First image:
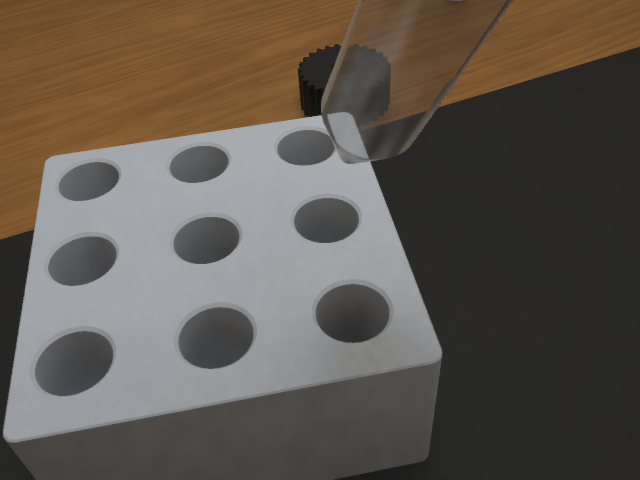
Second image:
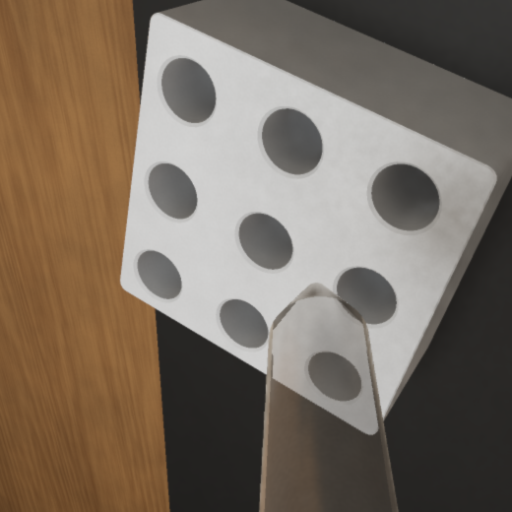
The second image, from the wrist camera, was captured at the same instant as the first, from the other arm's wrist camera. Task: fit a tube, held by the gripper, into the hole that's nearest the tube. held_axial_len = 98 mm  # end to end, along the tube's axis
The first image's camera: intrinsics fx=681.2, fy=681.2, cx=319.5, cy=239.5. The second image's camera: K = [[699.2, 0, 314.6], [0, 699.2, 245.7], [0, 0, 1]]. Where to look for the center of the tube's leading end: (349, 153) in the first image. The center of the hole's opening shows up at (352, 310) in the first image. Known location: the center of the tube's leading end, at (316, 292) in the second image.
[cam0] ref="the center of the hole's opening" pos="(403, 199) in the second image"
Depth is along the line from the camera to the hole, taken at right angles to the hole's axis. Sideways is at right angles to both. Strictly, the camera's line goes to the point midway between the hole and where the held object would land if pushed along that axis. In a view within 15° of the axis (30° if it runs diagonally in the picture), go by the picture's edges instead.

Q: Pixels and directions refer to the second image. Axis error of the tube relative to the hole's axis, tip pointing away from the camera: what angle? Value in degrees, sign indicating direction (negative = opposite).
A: 19
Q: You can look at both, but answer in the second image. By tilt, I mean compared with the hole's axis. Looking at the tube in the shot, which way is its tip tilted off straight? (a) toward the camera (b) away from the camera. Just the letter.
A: b
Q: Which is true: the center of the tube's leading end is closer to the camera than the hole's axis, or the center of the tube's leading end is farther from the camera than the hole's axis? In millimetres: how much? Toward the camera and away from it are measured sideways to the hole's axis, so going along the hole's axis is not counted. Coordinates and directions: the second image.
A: 0.2 mm closer
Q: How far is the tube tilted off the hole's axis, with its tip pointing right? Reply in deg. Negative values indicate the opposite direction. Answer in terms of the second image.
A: -22
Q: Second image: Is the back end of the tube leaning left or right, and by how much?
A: Right, 22°
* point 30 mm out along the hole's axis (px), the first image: (350, 240)
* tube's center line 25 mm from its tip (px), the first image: (378, 99)
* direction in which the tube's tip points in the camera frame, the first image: [-0.19, 0.32, 0.93]
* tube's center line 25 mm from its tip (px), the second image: (319, 354)
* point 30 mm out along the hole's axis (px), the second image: (364, 241)
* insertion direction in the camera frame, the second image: [0.45, -0.43, 0.78]
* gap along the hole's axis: 59.5 mm
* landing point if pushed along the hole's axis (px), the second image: (403, 198)
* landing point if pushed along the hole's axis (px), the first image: (353, 309)
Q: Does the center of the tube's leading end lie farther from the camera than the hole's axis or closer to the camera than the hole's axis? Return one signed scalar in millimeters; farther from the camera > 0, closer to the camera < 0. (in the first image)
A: 0.1
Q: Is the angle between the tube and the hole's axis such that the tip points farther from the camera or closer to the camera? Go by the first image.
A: farther
